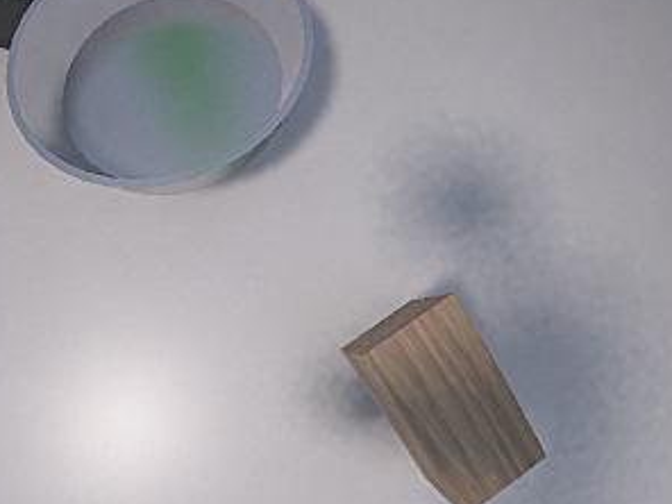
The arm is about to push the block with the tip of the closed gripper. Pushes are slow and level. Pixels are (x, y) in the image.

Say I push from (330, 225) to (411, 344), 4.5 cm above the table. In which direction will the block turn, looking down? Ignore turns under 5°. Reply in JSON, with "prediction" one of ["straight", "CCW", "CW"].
{"prediction": "straight"}
